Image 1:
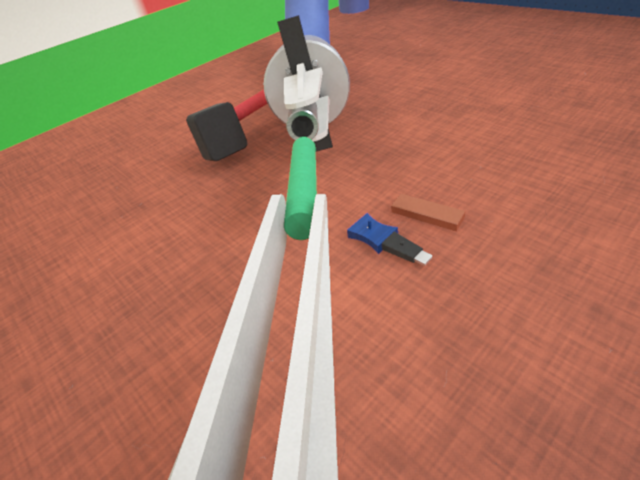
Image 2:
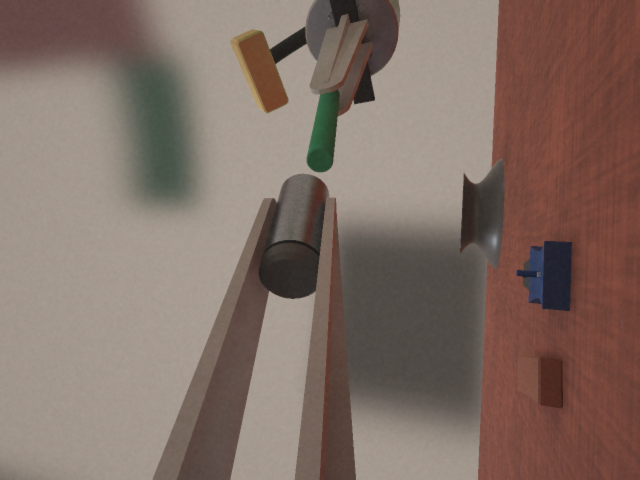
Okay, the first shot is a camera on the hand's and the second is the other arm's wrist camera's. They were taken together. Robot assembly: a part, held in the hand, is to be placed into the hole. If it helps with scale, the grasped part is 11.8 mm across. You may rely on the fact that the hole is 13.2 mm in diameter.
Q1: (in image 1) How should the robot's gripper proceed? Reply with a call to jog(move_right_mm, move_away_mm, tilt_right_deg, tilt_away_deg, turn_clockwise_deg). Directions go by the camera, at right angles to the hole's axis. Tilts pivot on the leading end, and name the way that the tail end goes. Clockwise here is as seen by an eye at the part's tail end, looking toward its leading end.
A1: jog(-1.3, -3.6, 0, -1, 0)
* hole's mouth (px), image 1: x=302, y=126
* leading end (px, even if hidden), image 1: x=304, y=147
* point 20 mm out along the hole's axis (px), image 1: x=302, y=136
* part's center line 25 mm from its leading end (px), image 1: x=303, y=164
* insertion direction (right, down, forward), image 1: [-0.04, -0.49, 0.87]
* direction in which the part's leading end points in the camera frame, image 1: [-0.03, -0.50, 0.87]
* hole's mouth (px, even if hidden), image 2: x=304, y=194
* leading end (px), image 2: x=319, y=161
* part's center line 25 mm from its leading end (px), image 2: x=323, y=137
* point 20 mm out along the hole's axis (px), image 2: x=309, y=169
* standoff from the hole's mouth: 28 mm
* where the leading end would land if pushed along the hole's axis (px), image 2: x=314, y=195
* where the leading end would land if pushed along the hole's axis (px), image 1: x=304, y=133
